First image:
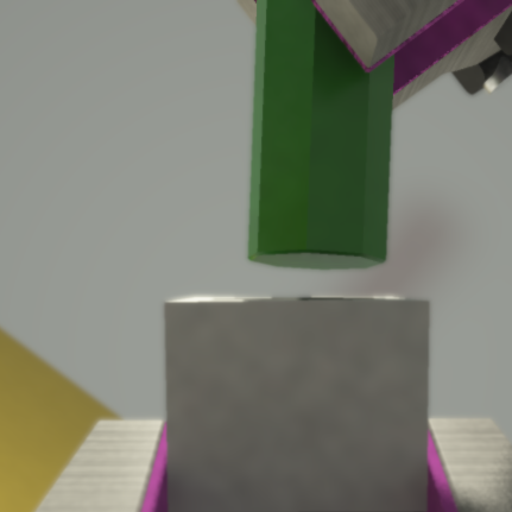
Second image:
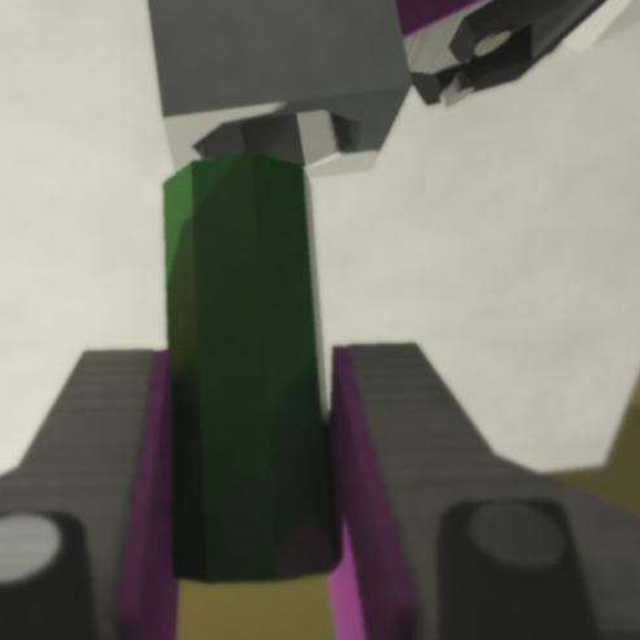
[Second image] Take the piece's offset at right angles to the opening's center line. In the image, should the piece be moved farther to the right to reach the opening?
Yes
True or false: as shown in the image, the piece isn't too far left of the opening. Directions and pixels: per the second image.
False
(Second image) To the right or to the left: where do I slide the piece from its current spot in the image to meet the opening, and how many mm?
To the right, 4.4 mm
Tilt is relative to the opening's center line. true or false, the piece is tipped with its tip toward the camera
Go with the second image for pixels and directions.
false
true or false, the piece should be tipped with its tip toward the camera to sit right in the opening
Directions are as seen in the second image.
true
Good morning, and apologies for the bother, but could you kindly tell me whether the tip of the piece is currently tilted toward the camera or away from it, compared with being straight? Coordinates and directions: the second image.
Away
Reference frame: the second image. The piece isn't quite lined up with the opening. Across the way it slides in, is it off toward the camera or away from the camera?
toward
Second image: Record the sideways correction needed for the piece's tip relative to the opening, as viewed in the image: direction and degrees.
Left, 5°
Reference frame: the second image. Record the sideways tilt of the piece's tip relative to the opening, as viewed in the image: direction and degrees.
Right, 5°
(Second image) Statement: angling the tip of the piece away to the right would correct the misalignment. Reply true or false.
false
